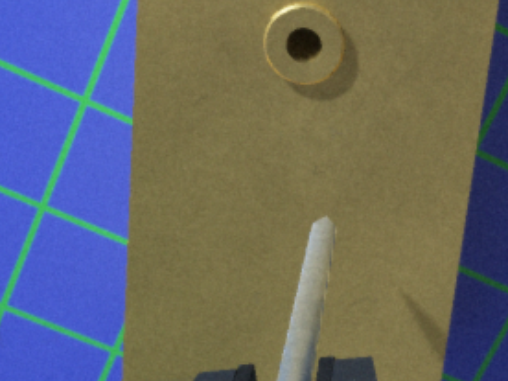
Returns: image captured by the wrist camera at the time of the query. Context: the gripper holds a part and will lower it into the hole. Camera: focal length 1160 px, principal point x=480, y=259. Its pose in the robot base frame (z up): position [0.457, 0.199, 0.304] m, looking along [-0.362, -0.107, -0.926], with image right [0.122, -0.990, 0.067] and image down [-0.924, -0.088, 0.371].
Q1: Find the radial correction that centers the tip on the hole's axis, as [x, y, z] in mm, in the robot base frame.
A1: [23.5, 5.4, 0.0]
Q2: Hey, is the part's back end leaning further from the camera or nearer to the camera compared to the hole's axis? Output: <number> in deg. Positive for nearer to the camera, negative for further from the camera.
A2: 0
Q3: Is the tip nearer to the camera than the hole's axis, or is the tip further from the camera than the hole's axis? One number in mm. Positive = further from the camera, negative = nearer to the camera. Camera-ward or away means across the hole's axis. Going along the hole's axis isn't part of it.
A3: 22.4
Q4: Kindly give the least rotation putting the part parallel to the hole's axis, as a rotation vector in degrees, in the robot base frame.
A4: [1, 0, 0]
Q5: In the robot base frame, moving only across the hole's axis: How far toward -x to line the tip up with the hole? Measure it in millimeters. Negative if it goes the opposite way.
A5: -23.5
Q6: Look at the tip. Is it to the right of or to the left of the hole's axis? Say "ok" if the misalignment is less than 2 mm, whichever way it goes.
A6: right
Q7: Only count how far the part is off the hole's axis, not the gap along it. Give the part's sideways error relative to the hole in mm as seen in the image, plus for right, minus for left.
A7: +9.0 mm
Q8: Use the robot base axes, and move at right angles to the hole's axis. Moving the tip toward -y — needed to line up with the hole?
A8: no
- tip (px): x=326, y=218
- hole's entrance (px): x=303, y=45
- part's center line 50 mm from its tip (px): x=295, y=376
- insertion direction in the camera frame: [-0.07, -0.37, 0.93]
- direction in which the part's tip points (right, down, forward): [-0.06, -0.37, 0.93]
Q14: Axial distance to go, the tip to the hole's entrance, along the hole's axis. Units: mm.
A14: Unclear when looking along the axis: about 0 to 14 mm. A side view would settle it.
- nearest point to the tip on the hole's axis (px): x=299, y=56
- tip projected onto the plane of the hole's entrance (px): x=329, y=201
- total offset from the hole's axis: 24.1 mm
